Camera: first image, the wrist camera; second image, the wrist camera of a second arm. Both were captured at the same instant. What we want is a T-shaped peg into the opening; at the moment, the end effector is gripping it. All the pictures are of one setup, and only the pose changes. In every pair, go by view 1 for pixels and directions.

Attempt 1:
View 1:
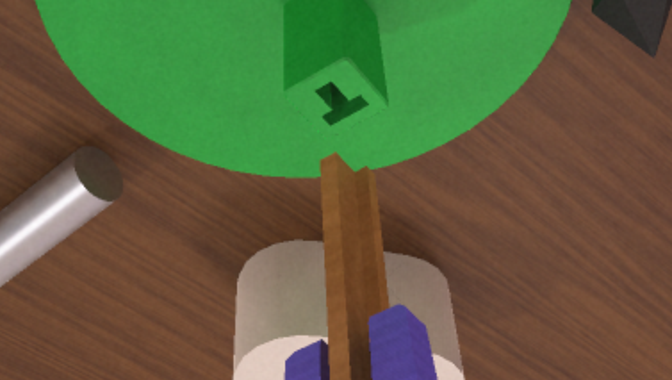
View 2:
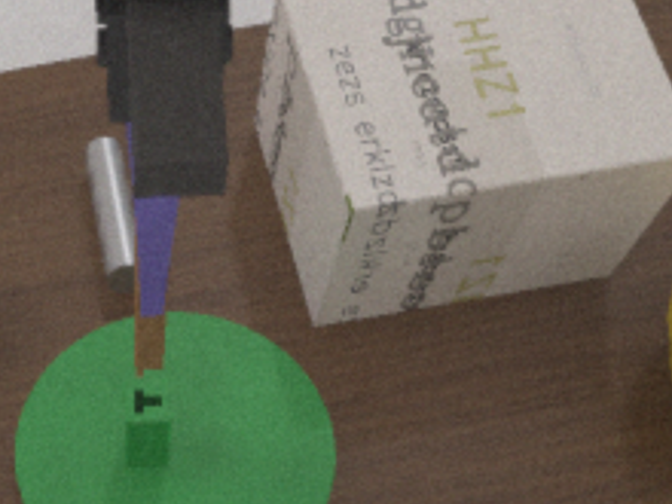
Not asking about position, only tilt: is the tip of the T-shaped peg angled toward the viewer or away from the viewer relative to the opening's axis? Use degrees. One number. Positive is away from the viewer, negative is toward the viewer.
0
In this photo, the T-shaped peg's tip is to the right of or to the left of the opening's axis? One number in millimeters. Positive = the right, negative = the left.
0.0
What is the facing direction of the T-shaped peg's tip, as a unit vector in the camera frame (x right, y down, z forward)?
[-0.02, -0.60, 0.80]

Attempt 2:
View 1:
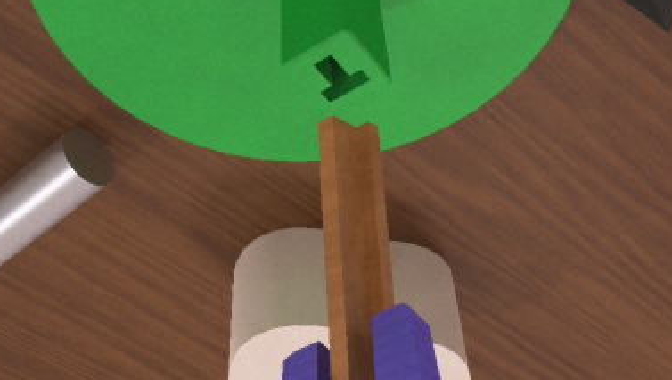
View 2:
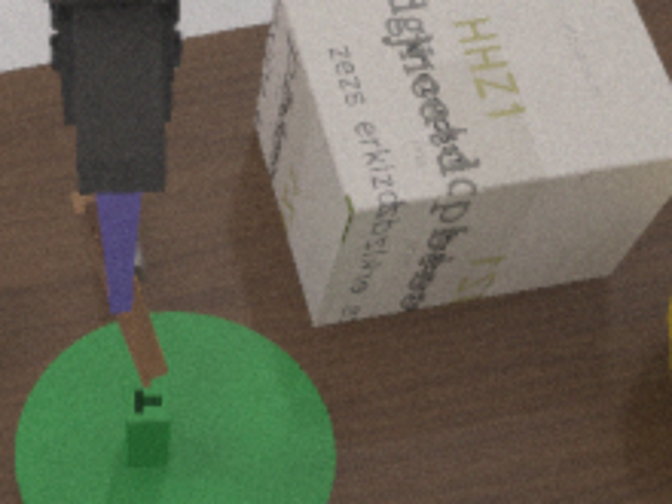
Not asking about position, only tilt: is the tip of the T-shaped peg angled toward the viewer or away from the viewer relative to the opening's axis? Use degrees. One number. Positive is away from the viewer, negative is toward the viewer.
-19
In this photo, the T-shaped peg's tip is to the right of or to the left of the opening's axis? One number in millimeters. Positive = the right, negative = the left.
+0.3
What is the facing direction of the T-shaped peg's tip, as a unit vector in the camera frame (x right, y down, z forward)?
[-0.04, -0.83, 0.56]

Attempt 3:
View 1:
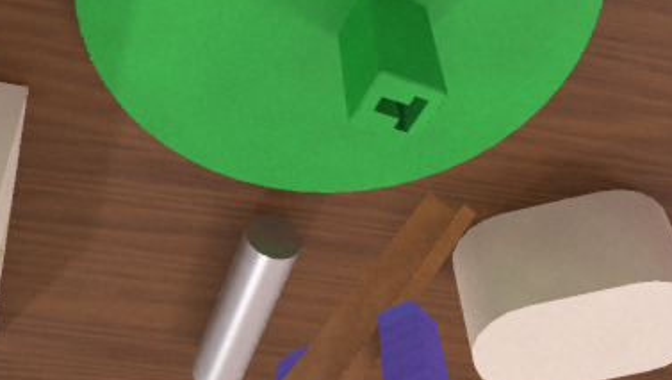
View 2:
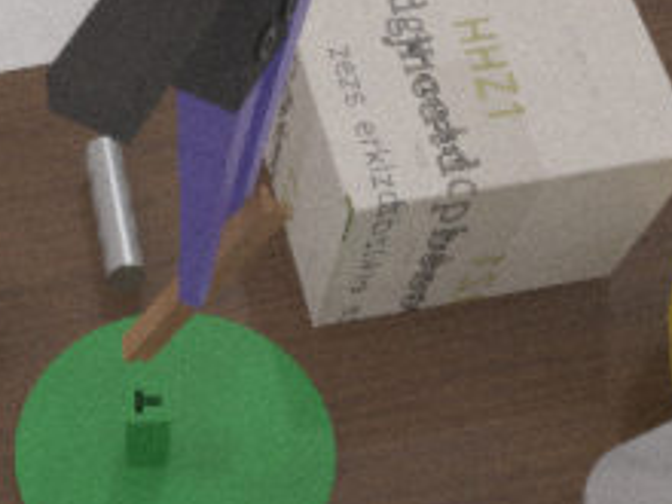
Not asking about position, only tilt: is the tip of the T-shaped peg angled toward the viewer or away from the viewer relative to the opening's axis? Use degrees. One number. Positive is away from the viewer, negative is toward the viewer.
+19
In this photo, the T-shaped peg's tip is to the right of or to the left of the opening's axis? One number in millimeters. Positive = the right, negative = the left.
+4.0
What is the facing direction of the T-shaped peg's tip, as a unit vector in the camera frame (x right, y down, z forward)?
[0.48, -0.37, 0.79]

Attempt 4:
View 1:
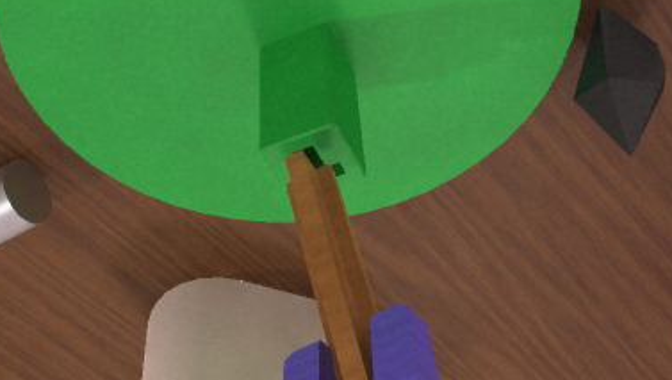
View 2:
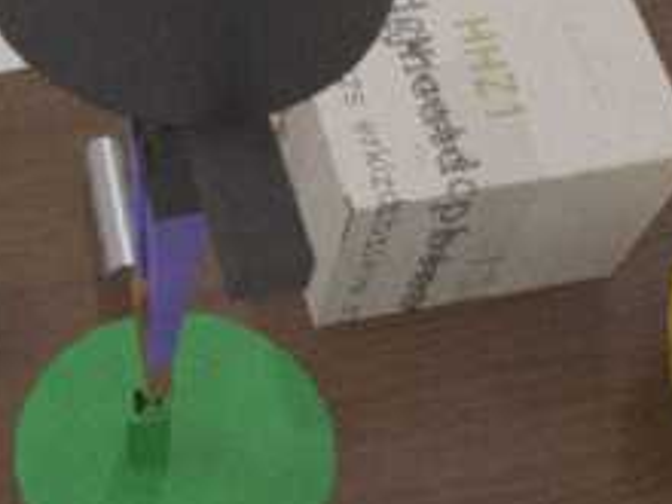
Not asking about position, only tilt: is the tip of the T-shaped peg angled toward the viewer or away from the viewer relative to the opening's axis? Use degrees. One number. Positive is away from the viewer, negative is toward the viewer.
-1
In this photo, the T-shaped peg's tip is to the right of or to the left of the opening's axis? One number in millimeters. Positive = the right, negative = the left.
-1.5
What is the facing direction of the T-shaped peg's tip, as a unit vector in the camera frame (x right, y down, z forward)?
[-0.20, -0.62, 0.76]
